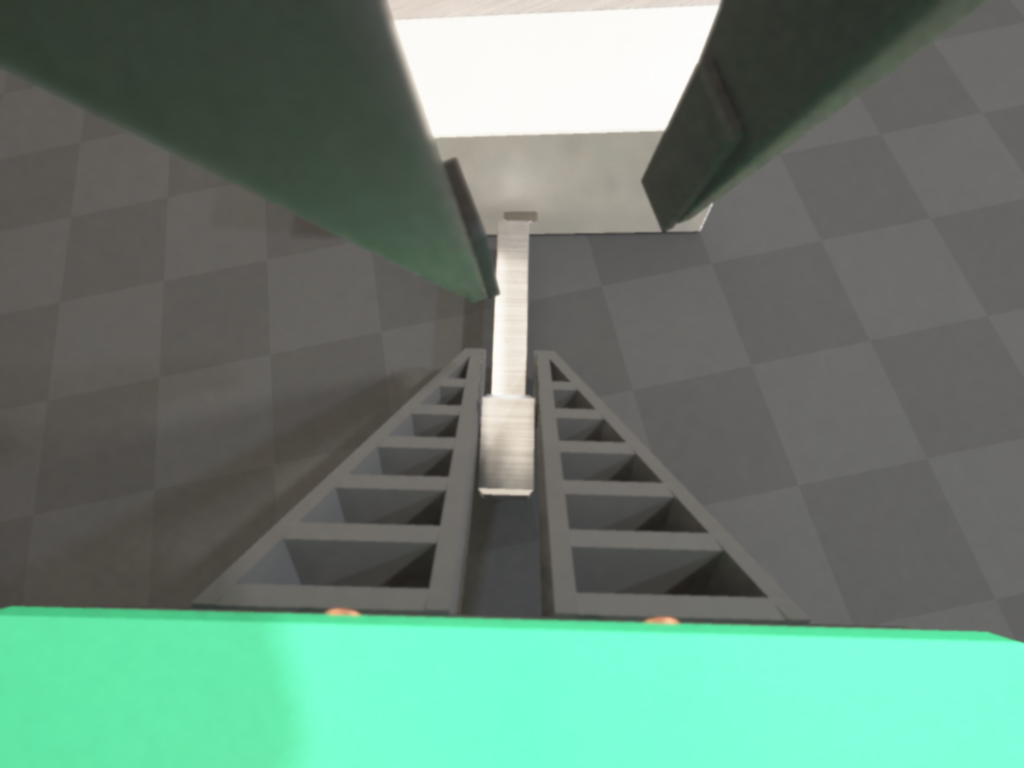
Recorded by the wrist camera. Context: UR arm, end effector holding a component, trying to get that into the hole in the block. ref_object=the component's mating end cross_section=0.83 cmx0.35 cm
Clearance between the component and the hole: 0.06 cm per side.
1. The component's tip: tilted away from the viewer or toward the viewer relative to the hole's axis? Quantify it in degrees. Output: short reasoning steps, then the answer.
If it were straight, the component would be seen about 53° from end-on
It's seen about 53° from end-on
Its rear end leans 53 - 53 = 0°
So: 0°
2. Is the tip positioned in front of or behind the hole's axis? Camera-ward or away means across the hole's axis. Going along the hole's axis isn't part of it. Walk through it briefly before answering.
Tip at (513, 225), hole at (520, 217)
Gap along the axis ≈ 4.5 mm
Pushed straight in, it lands at (513, 211)
Its miss has a component of 5.5 px toward the viewer
Scale that way ≈ 2.36 px/mm
Offset = 5.5 / 2.36 = 2.3 mm
So: In front
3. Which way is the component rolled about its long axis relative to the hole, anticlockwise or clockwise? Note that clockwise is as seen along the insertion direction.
Clockwise
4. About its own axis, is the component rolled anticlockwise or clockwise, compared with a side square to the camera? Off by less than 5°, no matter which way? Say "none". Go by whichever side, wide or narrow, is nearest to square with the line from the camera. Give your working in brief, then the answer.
Across its tip, its midline runs from (498, 224) to (528, 225)
Square to the camera, that would run from (498, 224) to (528, 225)
So it's rolled about 0°
So: none
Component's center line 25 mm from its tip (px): (511, 307)
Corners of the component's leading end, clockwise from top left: (498, 220), (529, 221), (528, 229), (498, 228)
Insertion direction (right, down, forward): [0.03, -0.94, 0.33]
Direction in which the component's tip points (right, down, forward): [0.03, -0.94, 0.33]
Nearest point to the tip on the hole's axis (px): (520, 230)
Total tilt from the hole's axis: 0°
